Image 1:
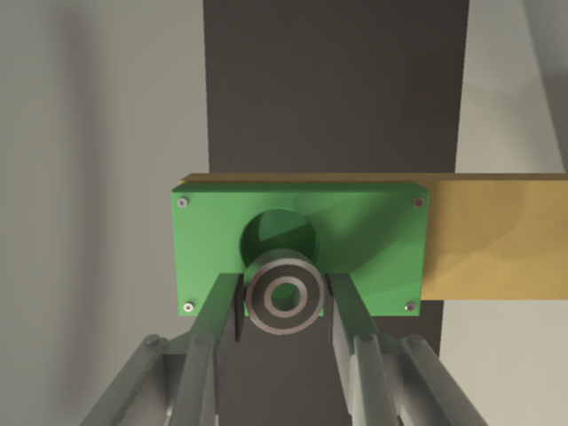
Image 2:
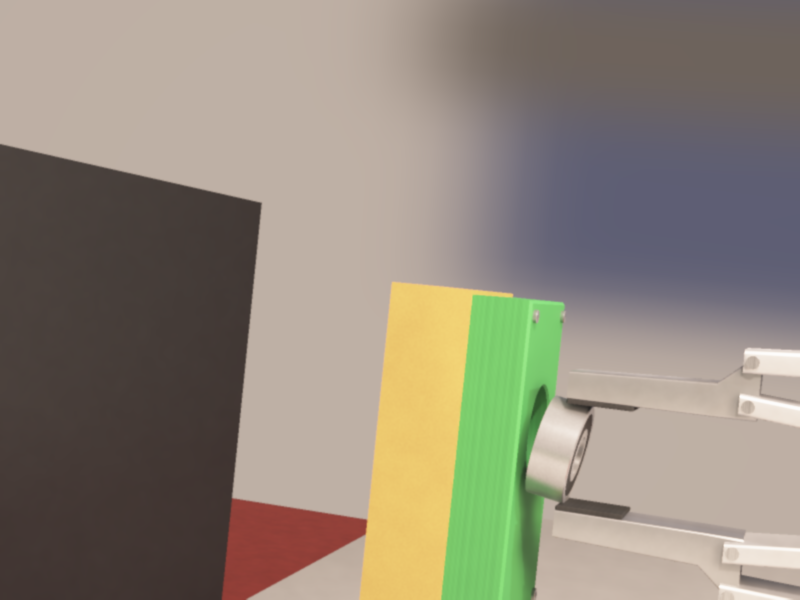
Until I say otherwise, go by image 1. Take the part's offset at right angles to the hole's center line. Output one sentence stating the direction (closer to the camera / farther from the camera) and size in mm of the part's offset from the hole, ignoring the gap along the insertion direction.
The part is 17.4 mm farther from the camera.
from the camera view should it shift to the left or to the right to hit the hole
to the left
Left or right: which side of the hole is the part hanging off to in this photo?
right
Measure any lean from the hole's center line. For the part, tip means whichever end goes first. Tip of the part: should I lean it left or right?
Right.
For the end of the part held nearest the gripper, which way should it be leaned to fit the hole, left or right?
left
